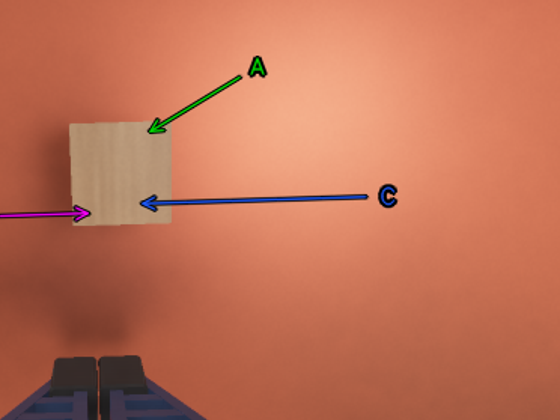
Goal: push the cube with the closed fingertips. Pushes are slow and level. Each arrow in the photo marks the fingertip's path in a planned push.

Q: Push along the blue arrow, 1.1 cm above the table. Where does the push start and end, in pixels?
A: From [366, 196] to [142, 203]

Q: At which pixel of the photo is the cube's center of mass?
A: [119, 172]

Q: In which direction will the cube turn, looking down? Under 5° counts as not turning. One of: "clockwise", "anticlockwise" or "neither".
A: clockwise
